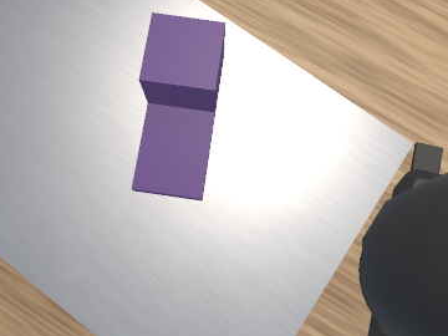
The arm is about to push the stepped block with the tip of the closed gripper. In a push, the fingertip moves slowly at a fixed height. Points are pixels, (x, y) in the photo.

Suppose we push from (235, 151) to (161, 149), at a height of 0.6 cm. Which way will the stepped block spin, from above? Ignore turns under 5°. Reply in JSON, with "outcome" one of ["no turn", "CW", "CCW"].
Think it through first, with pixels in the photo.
In the photo, it goes mostly left.
The center of mass is at (183, 82). Projected to the push's height, it's at (184, 92).
The push's line passes below the center of mass.
Pushing left, below the center of mass, turns it clockwise.
Answer: {"outcome": "CW"}
